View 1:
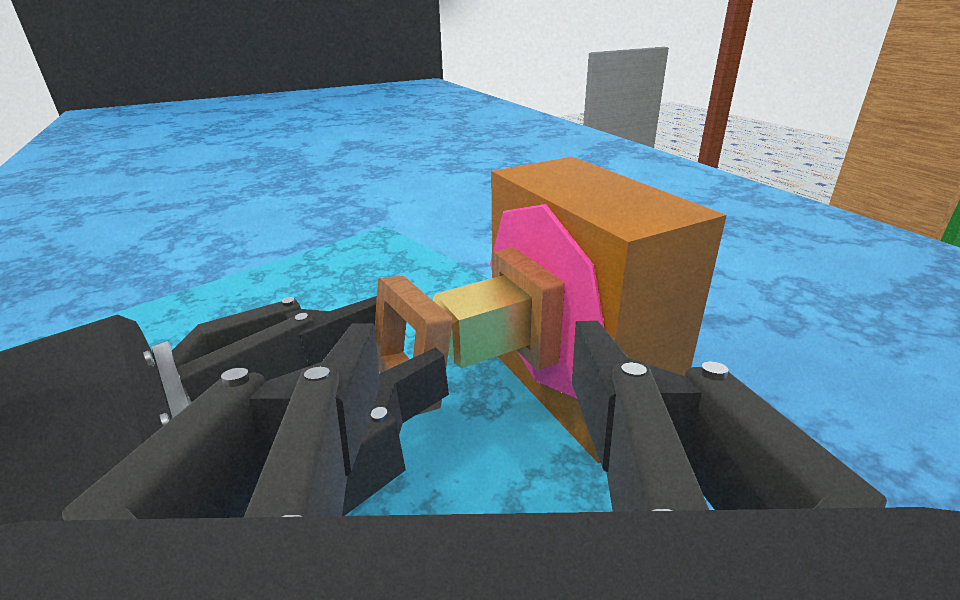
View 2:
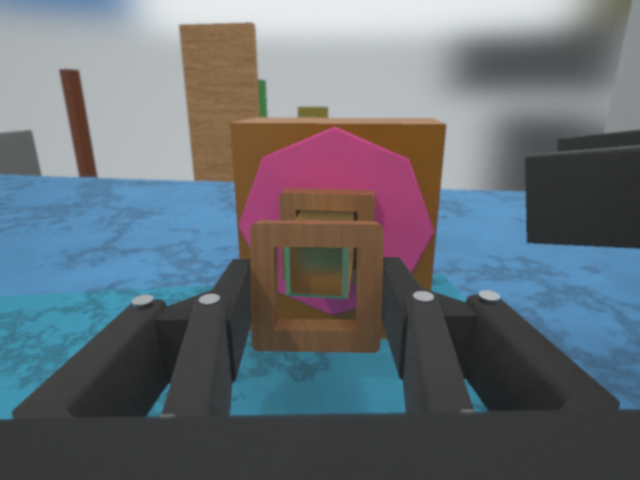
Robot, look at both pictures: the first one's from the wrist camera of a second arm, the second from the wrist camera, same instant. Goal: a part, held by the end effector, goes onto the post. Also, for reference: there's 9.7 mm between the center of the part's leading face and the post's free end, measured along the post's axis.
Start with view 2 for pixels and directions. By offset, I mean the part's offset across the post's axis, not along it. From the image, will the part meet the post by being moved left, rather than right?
Yes
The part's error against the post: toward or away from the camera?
Toward
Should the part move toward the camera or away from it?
away
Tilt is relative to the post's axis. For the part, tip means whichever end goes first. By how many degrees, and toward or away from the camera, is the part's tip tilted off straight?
12 degrees, away from the camera.
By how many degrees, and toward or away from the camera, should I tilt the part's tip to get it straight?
12 degrees, toward the camera.
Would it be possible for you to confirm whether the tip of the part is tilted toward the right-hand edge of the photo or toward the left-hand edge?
It is tilted toward the left-hand edge.
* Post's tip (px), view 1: (443, 332)
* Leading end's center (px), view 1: (421, 340)
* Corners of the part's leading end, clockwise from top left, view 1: (402, 273), (453, 317), (441, 410), (395, 358)
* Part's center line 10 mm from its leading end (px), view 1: (396, 344)
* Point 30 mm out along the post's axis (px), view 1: (367, 355)
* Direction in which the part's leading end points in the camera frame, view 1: [0.82, -0.13, 0.56]
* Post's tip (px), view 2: (315, 270)
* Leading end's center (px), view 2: (317, 281)
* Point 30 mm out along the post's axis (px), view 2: (301, 314)
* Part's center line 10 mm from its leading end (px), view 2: (316, 289)
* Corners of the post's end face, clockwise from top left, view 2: (289, 244), (342, 246), (341, 296), (290, 293)
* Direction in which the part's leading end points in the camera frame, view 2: [0.02, -0.14, 0.99]
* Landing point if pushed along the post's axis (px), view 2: (320, 269)
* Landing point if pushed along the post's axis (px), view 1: (444, 332)
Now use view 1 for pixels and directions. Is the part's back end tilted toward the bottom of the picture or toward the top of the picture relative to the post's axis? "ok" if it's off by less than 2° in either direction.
Up
